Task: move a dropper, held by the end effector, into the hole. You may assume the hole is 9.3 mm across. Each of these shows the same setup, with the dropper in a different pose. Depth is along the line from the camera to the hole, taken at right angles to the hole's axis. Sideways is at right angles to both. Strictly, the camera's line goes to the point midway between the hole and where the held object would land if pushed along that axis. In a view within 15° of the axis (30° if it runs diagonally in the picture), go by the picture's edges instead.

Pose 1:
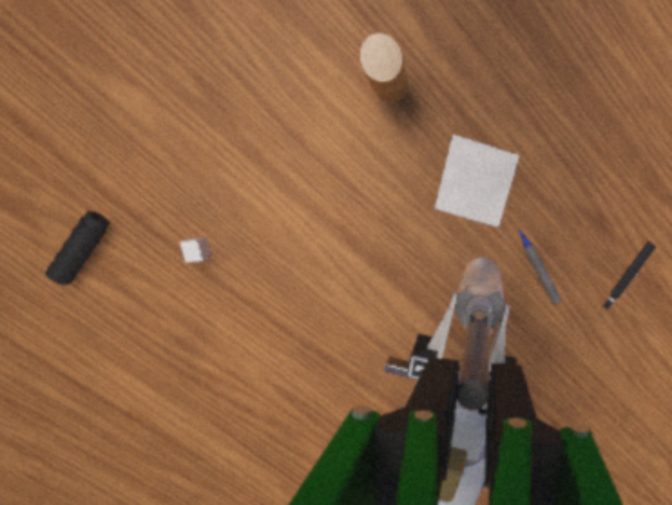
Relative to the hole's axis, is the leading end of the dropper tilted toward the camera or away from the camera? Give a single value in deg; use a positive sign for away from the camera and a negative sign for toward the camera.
0
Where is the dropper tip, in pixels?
(478, 320)

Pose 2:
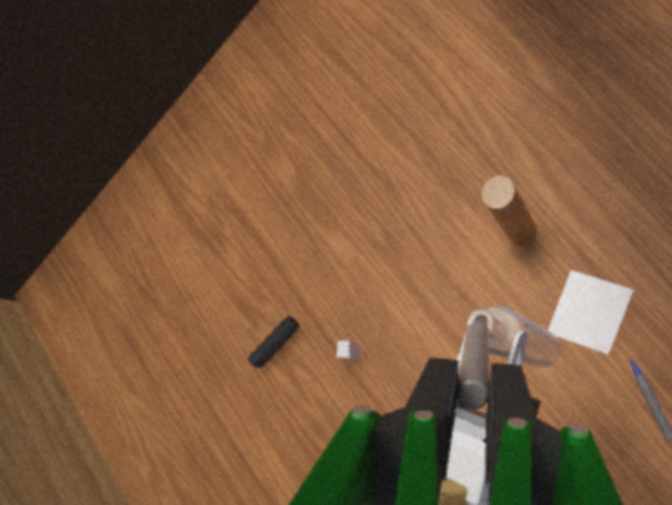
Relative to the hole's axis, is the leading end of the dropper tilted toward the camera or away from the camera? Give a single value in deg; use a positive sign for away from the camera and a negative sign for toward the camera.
31
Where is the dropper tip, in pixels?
(478, 320)

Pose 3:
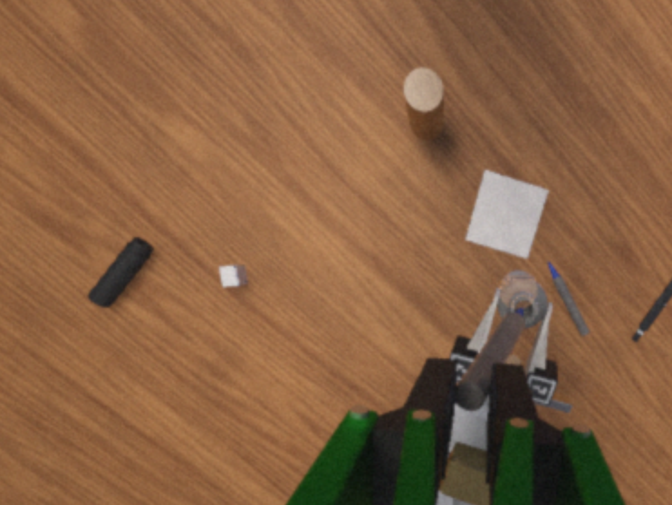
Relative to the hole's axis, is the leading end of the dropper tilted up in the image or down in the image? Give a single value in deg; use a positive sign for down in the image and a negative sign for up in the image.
-12
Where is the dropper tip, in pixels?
(521, 309)

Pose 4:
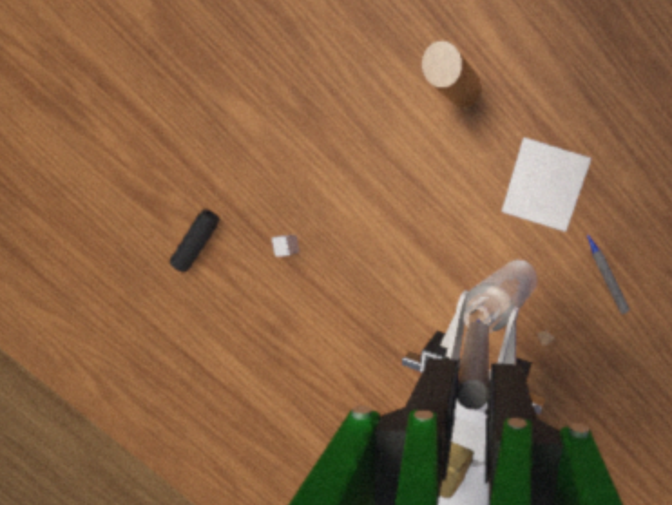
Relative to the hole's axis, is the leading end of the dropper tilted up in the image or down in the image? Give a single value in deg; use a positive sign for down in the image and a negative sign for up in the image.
-1
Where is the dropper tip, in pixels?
(478, 320)
